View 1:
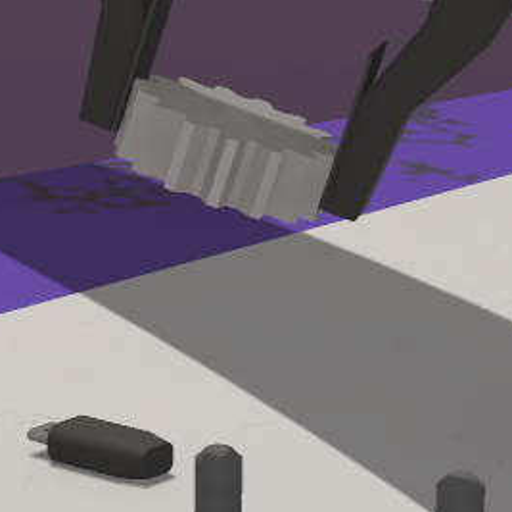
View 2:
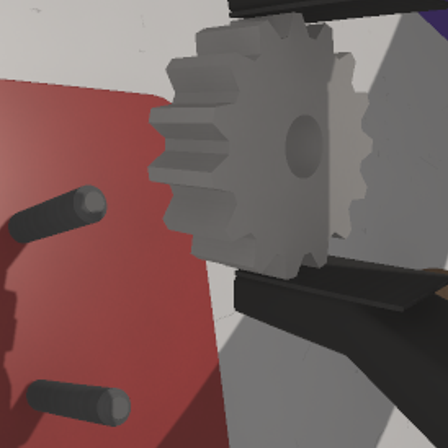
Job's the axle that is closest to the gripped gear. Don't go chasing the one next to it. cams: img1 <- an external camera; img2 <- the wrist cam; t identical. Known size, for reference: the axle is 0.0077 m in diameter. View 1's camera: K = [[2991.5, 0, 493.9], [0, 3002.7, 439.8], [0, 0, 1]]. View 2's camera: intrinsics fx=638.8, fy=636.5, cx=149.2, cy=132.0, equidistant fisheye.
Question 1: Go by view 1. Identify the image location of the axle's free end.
[218, 447]
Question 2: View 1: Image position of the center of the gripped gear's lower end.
[217, 180]
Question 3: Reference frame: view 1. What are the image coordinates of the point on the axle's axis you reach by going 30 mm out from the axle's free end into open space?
[221, 265]
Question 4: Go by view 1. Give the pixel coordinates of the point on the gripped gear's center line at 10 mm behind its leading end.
[237, 120]
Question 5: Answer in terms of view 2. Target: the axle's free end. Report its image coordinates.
[94, 202]
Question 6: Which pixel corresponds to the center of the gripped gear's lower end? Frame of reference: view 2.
[241, 143]
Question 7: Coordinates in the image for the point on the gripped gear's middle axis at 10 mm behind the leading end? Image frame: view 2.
[300, 146]
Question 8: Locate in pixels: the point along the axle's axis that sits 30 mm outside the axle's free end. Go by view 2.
[193, 166]
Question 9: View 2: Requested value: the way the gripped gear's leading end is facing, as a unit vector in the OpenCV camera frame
[-0.64, -0.02, 0.77]
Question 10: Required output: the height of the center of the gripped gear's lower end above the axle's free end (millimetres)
44.4
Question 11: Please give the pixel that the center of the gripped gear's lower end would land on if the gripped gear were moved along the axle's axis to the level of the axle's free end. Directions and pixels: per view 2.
[79, 203]
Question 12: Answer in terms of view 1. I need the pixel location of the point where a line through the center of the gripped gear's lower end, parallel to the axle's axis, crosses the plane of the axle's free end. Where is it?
[213, 454]
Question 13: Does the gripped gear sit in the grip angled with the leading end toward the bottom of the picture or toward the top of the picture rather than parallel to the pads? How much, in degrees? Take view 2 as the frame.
0 degrees
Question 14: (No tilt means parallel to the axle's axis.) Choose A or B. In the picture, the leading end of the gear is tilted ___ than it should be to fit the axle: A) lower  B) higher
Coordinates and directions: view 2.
B
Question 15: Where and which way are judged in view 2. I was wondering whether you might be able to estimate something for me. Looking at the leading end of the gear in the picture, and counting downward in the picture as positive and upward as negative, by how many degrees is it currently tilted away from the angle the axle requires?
-17°
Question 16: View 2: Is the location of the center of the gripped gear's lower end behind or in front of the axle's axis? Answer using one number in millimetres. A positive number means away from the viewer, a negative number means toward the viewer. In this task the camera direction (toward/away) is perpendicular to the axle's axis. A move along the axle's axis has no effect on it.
-3.3
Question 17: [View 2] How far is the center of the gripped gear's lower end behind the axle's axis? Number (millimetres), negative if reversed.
-3.3
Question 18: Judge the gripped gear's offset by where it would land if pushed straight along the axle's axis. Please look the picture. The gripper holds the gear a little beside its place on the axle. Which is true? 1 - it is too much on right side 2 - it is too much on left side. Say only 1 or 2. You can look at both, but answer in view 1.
2
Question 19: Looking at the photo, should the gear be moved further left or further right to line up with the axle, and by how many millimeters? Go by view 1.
Further right, 0.8 mm
